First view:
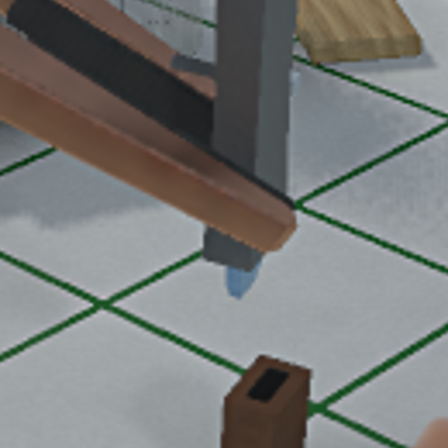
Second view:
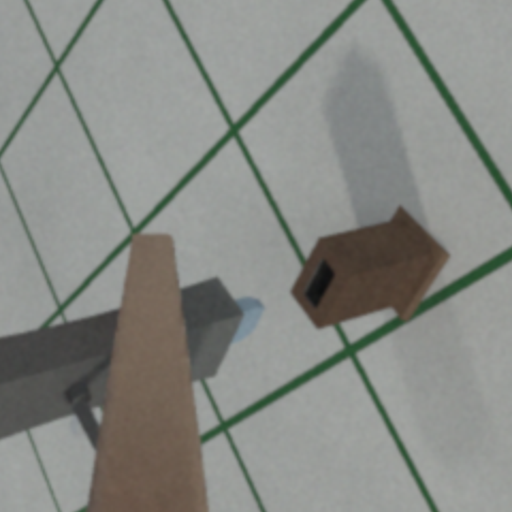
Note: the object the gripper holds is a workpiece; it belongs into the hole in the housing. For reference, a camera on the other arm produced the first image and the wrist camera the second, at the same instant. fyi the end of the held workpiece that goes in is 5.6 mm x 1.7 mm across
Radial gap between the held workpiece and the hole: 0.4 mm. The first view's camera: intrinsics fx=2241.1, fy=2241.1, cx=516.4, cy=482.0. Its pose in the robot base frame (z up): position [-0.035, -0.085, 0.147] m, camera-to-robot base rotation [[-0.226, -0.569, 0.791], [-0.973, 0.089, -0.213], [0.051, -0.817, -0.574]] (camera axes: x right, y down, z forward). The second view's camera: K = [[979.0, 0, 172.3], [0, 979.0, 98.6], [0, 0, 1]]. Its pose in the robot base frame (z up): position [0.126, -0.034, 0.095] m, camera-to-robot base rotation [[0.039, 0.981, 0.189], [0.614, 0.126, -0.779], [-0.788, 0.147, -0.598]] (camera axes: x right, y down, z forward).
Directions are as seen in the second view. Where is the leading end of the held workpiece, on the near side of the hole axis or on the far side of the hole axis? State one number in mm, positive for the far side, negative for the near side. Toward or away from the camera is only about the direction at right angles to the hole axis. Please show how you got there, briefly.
The second view: leading end at [256, 315], hole at [319, 283]
The first view: leading end at [242, 288], hole at [268, 384]
Let g be the gap along the axis, d the offset away from the second view's camera, and s the offset downward in the second view
s ≈ 1.6 mm
In the second view it looks 7.5 mm out along the axis: 0.77 g + 0.64 d - 0.01 s = 7.5
In the first view it looks -3.4 mm across the axis (right is positive): 0.8 d - 0.6 s = -3.4
Solving: g = 12.3 mm, d = -3.0 mm
Answer: -3.0
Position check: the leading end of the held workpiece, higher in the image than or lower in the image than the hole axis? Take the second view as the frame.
lower
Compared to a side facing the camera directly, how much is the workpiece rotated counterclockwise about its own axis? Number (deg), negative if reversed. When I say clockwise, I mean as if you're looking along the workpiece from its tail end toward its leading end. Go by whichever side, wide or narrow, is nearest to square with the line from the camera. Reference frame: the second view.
32
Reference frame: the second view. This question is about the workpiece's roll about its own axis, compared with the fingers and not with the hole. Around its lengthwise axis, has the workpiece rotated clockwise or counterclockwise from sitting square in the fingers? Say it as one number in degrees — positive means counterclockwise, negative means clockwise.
-27
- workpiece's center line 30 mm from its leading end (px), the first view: [256, 27]
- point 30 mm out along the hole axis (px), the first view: [286, 140]
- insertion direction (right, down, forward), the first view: [-0.13, 0.80, 0.59]
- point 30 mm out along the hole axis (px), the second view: [101, 342]
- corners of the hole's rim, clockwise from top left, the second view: [322, 258], [335, 273], [315, 309], [303, 293]
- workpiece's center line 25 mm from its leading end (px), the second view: [53, 373]
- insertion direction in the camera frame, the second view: [0.83, -0.10, 0.55]
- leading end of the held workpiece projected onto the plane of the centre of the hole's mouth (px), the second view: [339, 292]
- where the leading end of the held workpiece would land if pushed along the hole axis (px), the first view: [236, 385]
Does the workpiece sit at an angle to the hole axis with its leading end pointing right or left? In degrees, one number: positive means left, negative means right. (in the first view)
0
